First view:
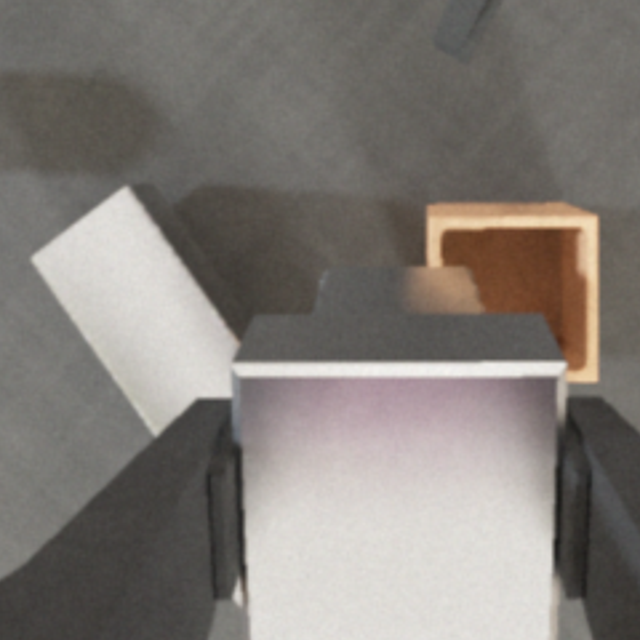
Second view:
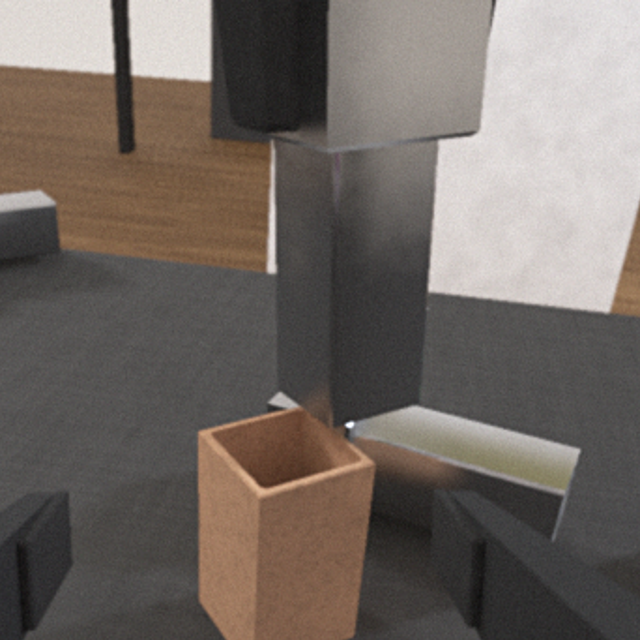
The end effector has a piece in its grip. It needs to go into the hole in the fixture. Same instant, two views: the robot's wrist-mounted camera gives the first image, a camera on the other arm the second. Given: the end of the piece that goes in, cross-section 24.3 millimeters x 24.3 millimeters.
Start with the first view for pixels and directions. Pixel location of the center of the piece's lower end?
(398, 339)
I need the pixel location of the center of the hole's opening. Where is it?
(514, 300)
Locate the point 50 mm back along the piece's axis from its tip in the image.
(398, 432)
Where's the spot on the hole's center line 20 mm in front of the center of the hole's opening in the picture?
(524, 315)
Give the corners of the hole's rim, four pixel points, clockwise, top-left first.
(440, 227), (587, 226), (587, 371), (442, 373)
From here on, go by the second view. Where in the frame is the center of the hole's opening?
(285, 446)
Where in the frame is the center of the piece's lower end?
(347, 395)
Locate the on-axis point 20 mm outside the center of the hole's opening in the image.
(289, 363)
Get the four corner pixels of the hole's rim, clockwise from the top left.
(208, 432), (303, 408), (364, 460), (262, 490)
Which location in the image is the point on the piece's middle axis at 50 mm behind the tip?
(353, 167)
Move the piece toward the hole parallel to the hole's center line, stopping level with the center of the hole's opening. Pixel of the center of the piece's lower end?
(345, 414)
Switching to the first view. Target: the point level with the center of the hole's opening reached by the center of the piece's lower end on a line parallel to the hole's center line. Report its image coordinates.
(399, 335)
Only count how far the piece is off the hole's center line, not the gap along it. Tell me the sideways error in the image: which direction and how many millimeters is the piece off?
Left, 19.4 mm
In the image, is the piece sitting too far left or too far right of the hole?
Left
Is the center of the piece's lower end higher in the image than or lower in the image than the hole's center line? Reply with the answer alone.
lower
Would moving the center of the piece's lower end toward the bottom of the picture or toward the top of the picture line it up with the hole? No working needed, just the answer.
up
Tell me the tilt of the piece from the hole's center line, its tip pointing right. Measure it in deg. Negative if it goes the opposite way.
-1
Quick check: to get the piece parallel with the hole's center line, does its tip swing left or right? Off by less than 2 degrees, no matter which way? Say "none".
none
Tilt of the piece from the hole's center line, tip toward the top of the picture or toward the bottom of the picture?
up
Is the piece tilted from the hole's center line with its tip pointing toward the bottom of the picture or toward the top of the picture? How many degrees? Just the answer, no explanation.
up, 5 degrees
